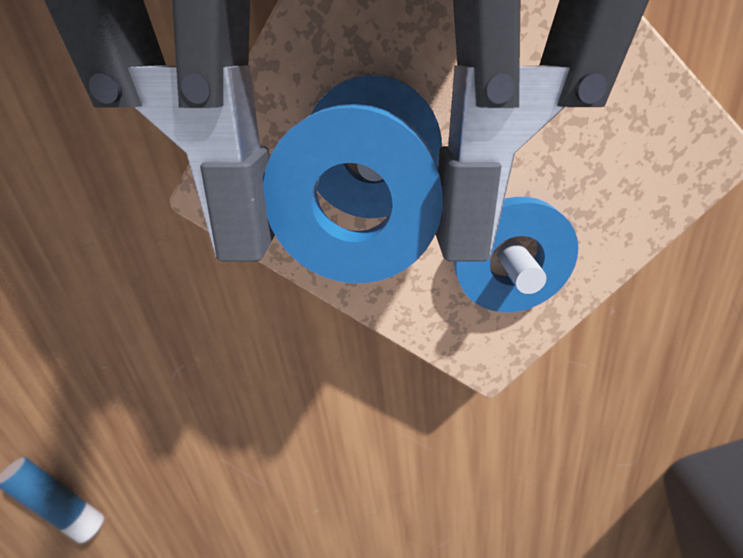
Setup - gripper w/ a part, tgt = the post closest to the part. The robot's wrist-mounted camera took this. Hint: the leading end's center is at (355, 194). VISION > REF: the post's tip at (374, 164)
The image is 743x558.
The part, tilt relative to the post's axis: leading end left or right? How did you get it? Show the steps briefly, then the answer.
Leading end at (355, 194)
10 mm back along its center line: (348, 210)
If it were straight, that would be at (355, 210)
The difference has a component of 6.6 px left
At about 5.1 px/mm, that's 6.6 / 5.1 = 1.3 mm
Its tail end leans asin(1.3 / 10) = 7° that way, so its leading end points right
=> Right

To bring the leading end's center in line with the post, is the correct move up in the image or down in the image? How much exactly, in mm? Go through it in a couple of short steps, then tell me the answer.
Leading end at (355, 194), post at (374, 164)
Gap along the axis ≈ 13.3 mm
Pushed straight on, it lands at (355, 177)
Its miss has a component of 13.4 px down in the image
Scale that way ≈ 4.14 px/mm
Offset = 13.4 / 4.14 = 3.2 mm
=> Up, 3.2 mm

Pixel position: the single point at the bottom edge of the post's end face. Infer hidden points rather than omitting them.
(374, 181)

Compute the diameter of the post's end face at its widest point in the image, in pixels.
35 px

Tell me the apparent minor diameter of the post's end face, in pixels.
34 px

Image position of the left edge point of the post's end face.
(357, 164)

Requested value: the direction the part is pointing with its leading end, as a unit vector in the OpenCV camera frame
[0.10, -0.47, 0.88]
